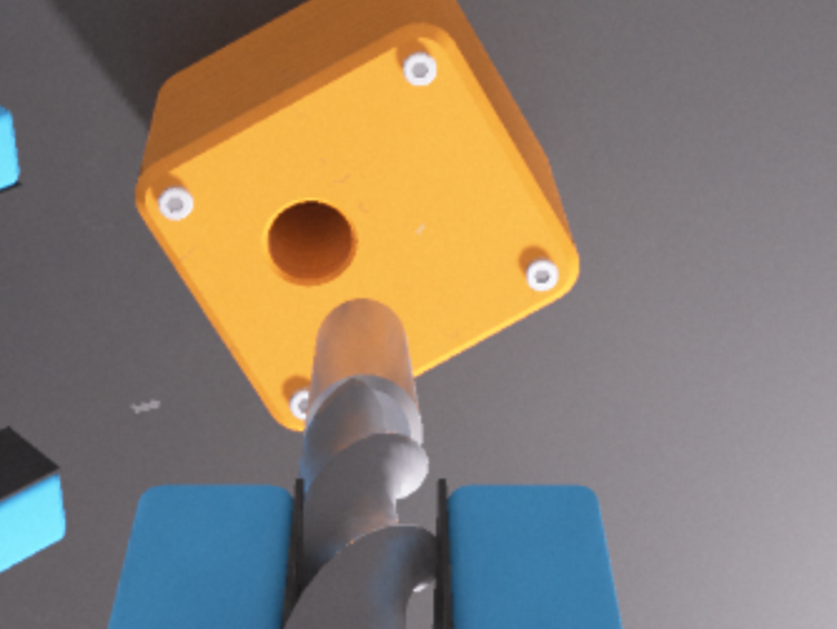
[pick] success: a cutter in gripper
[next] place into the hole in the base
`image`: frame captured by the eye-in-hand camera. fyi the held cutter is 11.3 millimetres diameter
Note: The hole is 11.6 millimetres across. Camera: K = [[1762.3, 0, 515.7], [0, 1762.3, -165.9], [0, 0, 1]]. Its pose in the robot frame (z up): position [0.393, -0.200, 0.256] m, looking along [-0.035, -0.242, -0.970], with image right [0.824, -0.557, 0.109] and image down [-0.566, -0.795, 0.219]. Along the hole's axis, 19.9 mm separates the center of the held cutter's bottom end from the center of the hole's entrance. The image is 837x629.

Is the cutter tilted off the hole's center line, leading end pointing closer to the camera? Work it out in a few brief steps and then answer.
If it were straight, the cutter would be seen about 29° from end-on
It's seen about 9° from end-on
Its tail end leans 29 - 9 = 20° closer to the camera, so its leading end points farther from the camera
Answer: No
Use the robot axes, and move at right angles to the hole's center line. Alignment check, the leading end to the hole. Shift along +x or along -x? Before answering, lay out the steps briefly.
Move right ≈ -6.4 mm, along [0.83, -0.56, 0.00]
Move farther from the camera ≈ -4.4 mm, along [-0.56, -0.83, 0.00]
x: -6.4 × 0.83 + -4.4 × -0.56 = -2.8 mm
Answer: -x
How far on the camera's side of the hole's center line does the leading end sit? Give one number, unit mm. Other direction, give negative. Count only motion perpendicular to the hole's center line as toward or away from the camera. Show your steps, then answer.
Leading end at [361, 343], hole at [309, 242]
Gap along the axis ≈ 19.9 mm
Pushed straight in, it lands at [357, 270]
Its miss has a component of 29.8 px farther from the camera
Scale that way ≈ 6.83 px/mm
Offset = 29.8 / 6.83 = 4.4 mm
Answer: -4.4
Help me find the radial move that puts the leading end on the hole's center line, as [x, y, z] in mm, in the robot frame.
[-2.8, 7.2, 0.0]
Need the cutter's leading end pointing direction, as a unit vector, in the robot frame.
[-0.18, -0.28, -0.94]
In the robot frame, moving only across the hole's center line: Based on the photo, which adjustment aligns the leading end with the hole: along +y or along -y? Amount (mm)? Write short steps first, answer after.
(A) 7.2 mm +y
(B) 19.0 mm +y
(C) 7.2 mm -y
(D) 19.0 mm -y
Move right ≈ -6.4 mm, along [0.83, -0.56, 0.00]
Move farther from the camera ≈ -4.4 mm, along [-0.56, -0.83, 0.00]
y: -6.4 × -0.56 + -4.4 × -0.83 = 7.2 mm
Answer: A
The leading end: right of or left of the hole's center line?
Right
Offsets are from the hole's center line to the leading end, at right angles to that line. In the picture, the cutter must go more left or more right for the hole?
More left
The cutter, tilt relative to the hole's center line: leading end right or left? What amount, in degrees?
1° right
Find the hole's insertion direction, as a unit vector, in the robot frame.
[0.00, 0.00, -1.00]
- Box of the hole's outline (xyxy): [267, 203, 352, 281]
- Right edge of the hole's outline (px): [352, 240]
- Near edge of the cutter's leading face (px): [360, 306]
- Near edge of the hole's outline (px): [308, 202]
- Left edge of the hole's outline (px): [266, 244]
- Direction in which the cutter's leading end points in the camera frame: [-0.09, 0.12, 0.99]
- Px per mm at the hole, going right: 7.5
